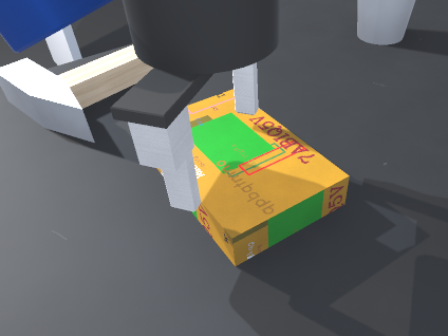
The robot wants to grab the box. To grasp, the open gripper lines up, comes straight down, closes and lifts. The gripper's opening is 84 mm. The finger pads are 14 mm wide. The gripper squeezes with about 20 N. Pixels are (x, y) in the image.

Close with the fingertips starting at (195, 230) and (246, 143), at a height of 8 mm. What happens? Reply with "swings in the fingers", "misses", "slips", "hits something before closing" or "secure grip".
hits something before closing
